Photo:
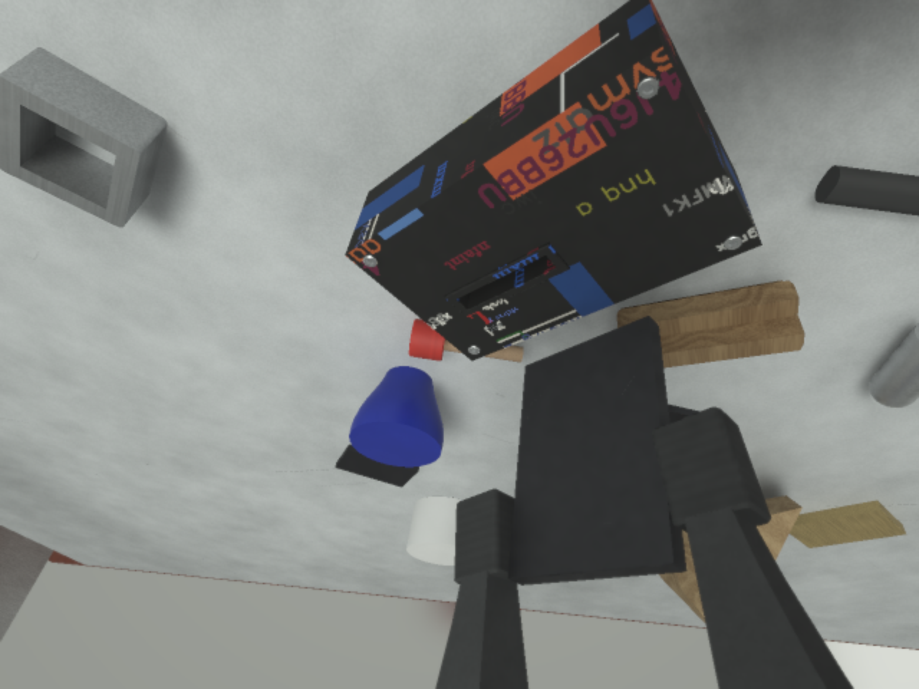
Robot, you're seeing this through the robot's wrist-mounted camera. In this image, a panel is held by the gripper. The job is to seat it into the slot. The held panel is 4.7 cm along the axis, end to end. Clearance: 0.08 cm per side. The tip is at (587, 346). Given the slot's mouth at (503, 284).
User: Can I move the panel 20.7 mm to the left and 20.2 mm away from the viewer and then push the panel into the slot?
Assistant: Not yet. Twist the panel 4 degrees clockwise, as seen from its rear end. Then make that move, and push it straight in.

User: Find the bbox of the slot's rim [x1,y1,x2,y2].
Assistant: [456, 255, 556, 310]

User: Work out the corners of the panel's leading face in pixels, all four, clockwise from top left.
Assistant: (525, 365), (648, 314), (659, 325), (535, 373)

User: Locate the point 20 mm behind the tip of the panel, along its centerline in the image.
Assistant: (587, 429)

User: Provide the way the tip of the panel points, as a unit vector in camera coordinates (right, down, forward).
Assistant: [0.14, -0.78, 0.60]

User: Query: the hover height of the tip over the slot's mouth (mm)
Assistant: 38.6

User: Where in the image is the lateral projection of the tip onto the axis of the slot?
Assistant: (493, 394)

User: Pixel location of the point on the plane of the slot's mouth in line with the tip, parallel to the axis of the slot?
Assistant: (582, 230)
